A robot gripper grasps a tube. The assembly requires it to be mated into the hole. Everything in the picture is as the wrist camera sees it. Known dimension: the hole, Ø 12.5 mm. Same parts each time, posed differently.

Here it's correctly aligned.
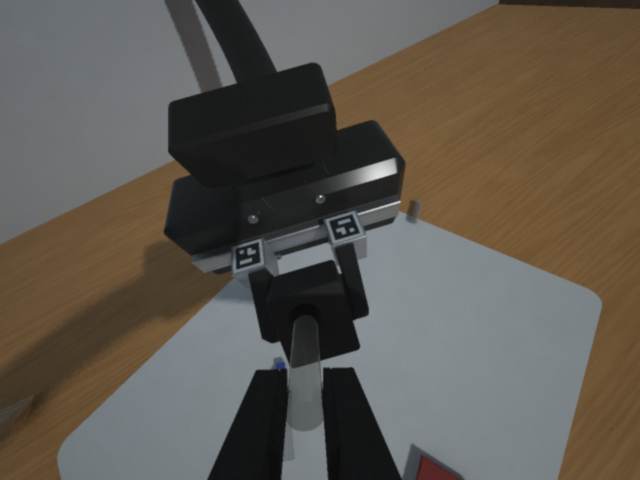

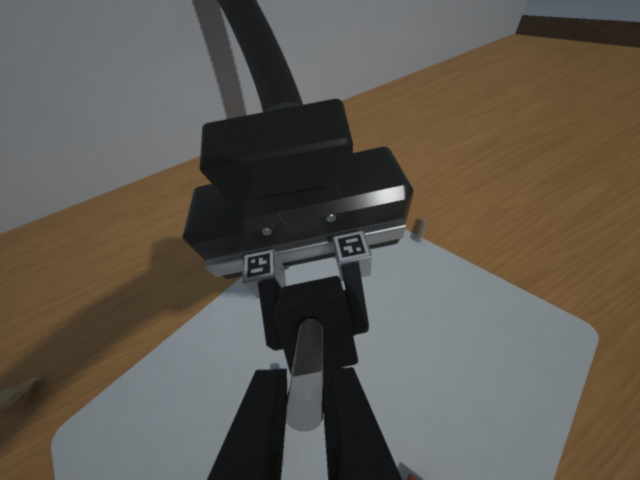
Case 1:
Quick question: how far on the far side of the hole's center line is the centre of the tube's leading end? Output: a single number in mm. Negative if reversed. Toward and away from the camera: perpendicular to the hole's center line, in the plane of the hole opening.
-6
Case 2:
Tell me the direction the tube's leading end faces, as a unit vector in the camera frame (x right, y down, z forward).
[0.01, -0.19, 0.98]
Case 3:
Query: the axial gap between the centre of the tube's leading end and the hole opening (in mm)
8

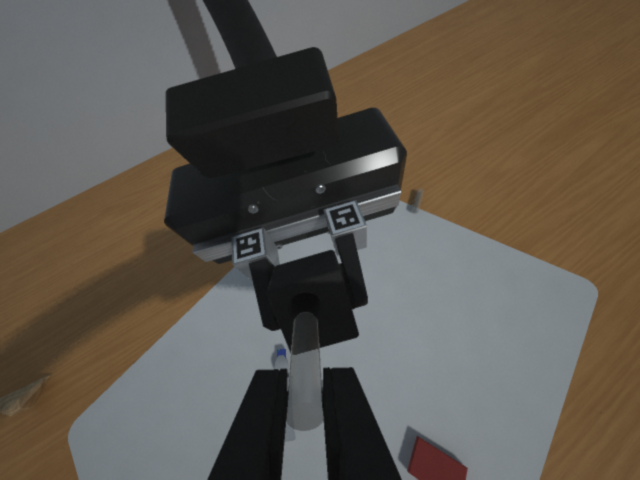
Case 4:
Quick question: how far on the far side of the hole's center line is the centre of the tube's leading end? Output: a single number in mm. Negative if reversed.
+2
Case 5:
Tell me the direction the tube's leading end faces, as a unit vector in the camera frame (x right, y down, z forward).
[-0.05, -0.30, 0.95]
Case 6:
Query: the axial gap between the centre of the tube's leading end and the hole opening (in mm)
7

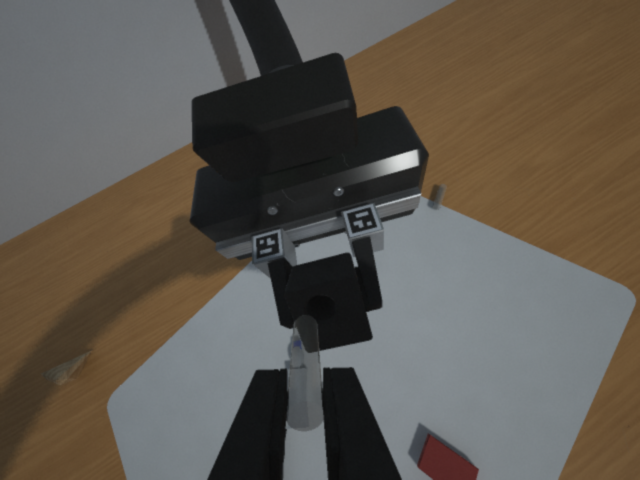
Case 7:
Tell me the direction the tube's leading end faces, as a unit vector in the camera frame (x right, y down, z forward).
[-0.06, -0.25, 0.97]
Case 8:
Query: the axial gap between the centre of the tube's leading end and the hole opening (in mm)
9

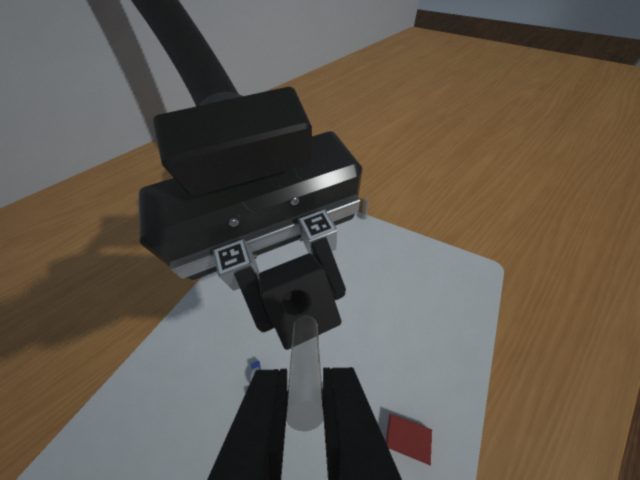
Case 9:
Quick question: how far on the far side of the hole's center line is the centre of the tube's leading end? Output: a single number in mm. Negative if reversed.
-2
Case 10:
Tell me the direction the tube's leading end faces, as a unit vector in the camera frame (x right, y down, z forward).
[-0.06, -0.25, 0.97]
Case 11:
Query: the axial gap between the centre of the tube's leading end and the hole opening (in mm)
20

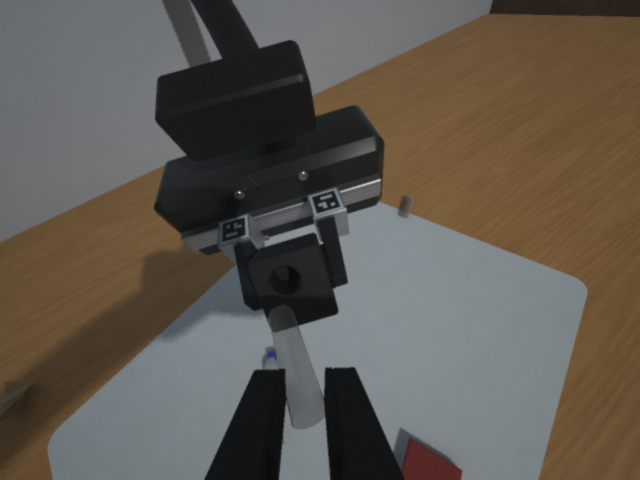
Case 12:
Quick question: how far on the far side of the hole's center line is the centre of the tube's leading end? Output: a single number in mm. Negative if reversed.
+7
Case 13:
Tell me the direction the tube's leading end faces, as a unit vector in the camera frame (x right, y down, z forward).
[-0.34, -0.42, 0.84]
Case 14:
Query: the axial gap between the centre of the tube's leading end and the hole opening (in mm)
13

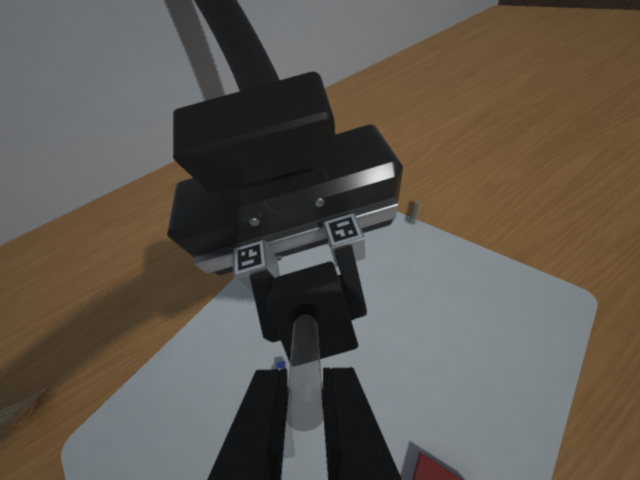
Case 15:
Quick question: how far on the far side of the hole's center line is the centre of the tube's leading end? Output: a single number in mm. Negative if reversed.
-2
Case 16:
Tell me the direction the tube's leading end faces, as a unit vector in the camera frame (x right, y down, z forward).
[-0.06, -0.25, 0.97]
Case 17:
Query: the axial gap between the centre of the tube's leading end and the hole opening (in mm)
7

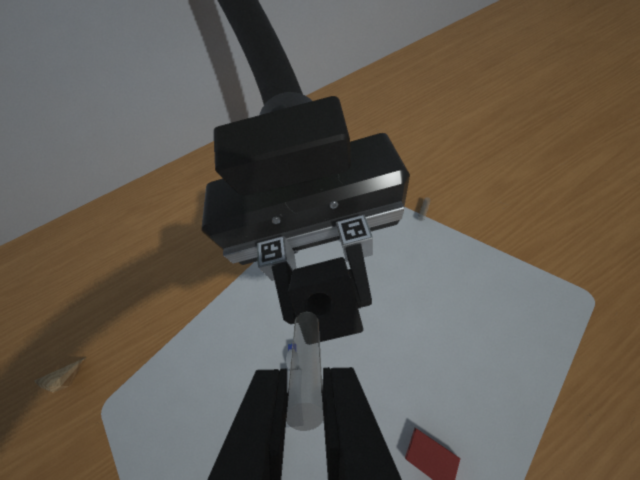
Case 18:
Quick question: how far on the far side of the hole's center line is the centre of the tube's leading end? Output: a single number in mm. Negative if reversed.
-8
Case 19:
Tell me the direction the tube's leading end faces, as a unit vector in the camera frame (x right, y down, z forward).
[-0.04, -0.30, 0.95]
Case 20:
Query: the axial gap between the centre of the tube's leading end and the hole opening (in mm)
24
